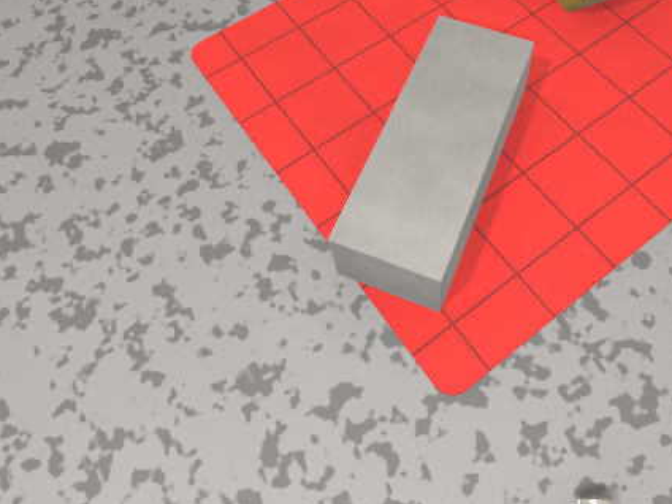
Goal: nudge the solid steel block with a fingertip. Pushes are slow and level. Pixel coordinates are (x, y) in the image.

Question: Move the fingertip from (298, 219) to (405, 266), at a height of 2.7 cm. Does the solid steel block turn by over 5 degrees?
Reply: Yes.
